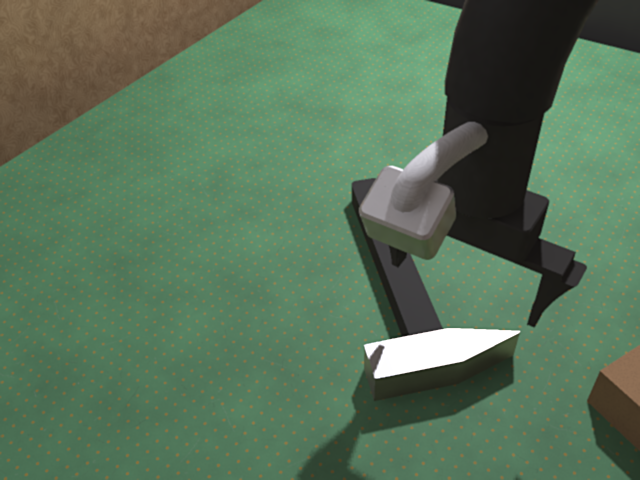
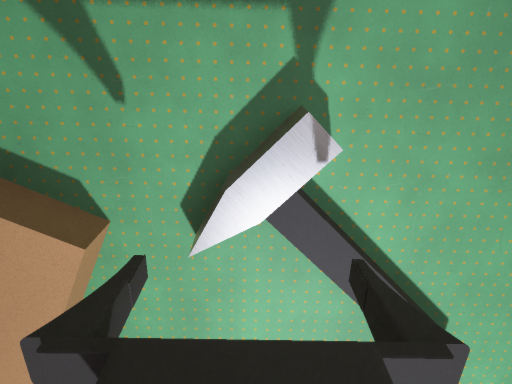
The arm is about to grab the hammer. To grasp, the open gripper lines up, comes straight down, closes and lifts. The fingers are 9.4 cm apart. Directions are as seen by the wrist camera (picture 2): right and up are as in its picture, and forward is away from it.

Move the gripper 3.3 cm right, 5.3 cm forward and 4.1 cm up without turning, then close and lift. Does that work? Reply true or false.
false

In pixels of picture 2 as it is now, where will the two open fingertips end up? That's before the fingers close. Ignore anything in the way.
[228, 180] and [378, 183]

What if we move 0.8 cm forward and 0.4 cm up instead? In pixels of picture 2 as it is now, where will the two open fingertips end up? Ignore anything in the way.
[152, 253] and [345, 257]

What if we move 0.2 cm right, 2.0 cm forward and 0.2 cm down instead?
[162, 260] and [342, 264]

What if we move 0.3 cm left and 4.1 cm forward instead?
[165, 250] and [325, 253]

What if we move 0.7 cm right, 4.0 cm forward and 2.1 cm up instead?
[181, 214] and [342, 218]

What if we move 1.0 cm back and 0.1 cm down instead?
[138, 274] and [357, 278]

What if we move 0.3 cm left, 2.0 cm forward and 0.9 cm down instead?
[153, 274] and [333, 277]

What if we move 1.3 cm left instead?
[118, 265] and [322, 269]
